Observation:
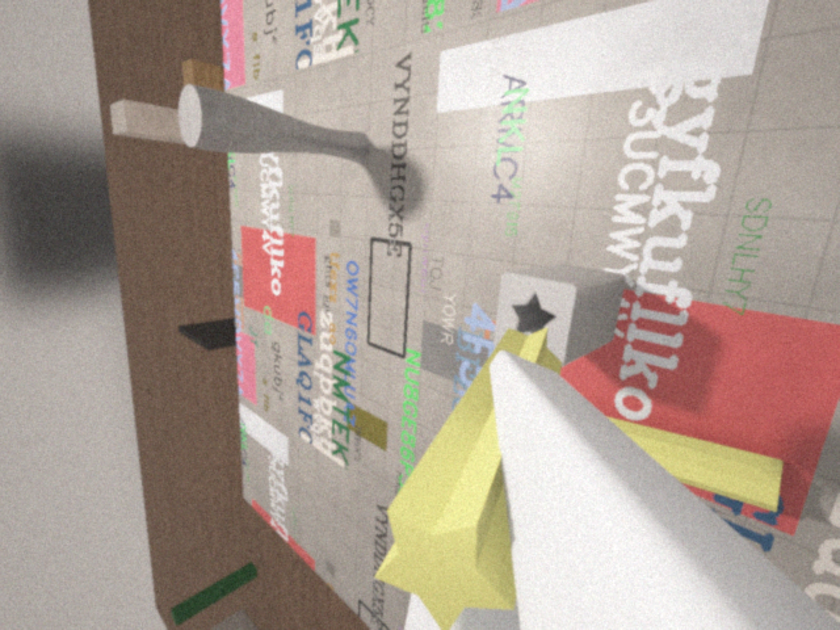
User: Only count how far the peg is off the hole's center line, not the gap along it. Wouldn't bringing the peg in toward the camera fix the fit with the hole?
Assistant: No
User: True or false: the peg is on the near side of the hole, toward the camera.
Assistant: True
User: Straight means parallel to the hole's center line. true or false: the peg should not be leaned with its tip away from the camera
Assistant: true
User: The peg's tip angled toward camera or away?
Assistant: away
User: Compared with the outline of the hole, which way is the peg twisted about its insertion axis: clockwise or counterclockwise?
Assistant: It's twisted clockwise.
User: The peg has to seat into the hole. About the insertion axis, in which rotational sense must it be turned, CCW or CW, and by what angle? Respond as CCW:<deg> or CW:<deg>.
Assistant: CCW:25
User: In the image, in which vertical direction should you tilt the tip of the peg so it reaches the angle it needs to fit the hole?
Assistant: Down
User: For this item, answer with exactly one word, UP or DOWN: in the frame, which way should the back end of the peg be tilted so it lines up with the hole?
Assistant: UP
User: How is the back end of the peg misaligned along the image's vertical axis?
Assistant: Tilted down
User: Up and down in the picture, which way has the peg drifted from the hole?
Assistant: Down
